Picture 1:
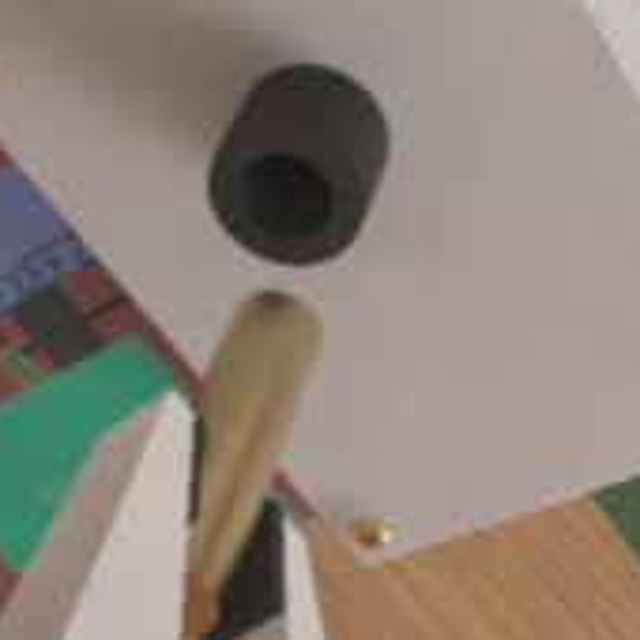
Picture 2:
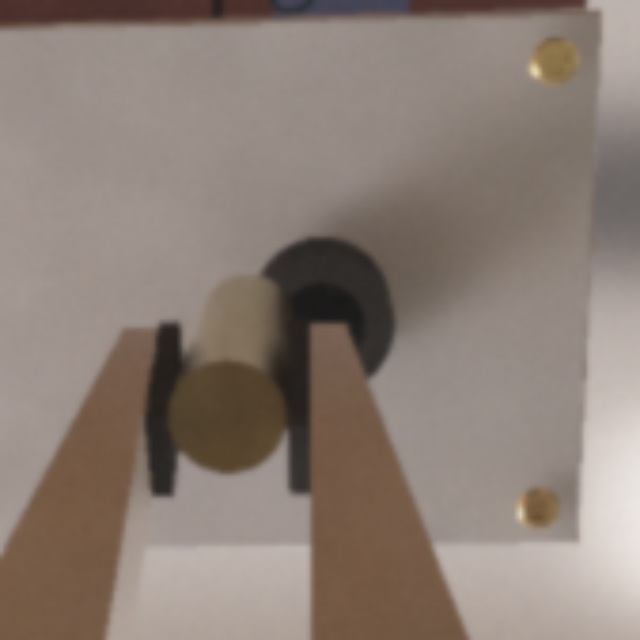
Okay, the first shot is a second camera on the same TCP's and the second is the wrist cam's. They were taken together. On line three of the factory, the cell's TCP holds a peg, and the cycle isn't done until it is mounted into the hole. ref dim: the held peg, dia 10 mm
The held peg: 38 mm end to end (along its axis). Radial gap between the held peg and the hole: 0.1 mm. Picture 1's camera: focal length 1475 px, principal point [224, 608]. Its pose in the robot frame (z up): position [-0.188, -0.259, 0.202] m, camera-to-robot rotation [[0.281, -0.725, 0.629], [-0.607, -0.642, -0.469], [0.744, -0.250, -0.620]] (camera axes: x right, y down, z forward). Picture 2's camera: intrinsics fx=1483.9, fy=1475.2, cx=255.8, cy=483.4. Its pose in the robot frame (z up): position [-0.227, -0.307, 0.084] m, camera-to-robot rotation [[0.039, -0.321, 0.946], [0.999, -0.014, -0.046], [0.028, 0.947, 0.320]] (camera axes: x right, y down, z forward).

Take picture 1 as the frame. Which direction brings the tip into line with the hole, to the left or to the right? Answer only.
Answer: left
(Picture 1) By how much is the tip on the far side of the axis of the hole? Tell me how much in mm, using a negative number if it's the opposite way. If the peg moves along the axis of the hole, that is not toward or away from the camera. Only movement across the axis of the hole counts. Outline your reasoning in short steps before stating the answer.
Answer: Picture 1: tip at [277, 330], hole at [285, 197]
Picture 2: tip at [247, 319], hole at [321, 326]
Let g be the gap along the axis, d the offset away from picture 1's camera, and s the offset to the right in picture 1
s ≈ 4.8 mm
In picture 1 it looks 12.3 mm out along the axis: 0.59 g + 0.81 d - 0.02 s = 12.3
In picture 2 it looks -0.9 mm out along the axis: 0.22 g - 0.82 d + 0.53 s = -0.9
Solving: g = 11.1 mm, d = 7.2 mm
Answer: 7.2
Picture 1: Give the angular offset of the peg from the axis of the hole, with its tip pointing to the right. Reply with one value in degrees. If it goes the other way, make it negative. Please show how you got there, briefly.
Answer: Tip at [277, 330]
30 mm back along its center line: [191, 532]
If it were straight, that would be at [191, 532]
The difference has a component of 0.0 px to the right
At about 11.09 px/mm, that's 0.0 / 11.09 = 0.0 mm
Its rear end leans asin(0.0 / 30) = 0° that way
Answer: 0
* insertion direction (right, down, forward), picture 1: [0.28, -0.73, 0.63]
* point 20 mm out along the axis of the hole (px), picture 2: [322, 369]
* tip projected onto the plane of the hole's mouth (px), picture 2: [251, 298]
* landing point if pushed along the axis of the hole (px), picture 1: [304, 267]
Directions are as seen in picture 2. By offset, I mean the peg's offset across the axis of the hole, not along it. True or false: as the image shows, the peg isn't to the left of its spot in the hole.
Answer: False
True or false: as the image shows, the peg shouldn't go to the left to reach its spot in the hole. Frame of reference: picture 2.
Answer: True
